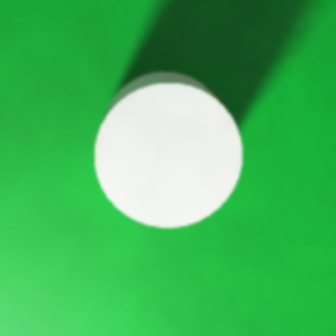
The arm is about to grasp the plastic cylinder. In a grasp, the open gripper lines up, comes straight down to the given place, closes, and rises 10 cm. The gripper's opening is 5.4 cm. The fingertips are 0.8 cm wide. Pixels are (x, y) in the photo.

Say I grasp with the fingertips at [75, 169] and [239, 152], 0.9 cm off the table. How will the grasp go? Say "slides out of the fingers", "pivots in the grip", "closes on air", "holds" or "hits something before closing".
holds
